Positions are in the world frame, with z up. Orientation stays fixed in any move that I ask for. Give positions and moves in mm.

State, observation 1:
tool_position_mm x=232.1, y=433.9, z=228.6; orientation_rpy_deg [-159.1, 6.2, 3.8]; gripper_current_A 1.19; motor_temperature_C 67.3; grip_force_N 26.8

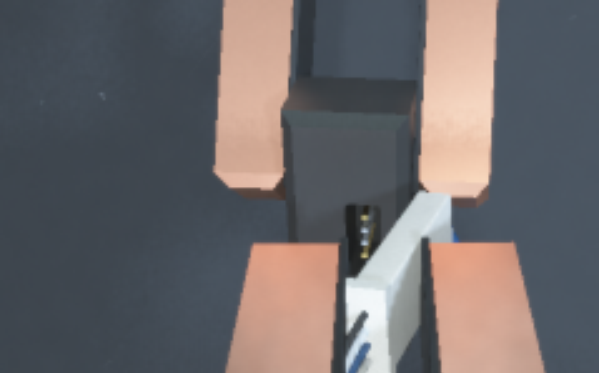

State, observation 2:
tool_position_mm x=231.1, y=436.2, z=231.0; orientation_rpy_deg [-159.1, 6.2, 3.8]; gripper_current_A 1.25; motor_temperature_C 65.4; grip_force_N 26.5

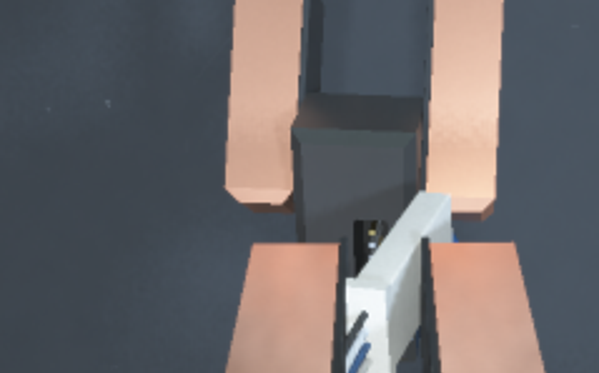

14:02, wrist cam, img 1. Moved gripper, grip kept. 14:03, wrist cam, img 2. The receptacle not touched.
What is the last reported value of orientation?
[-159.1, 6.2, 3.8]
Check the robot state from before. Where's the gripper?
x=231.1, y=436.2, z=231.0
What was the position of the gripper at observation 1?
x=232.1, y=433.9, z=228.6
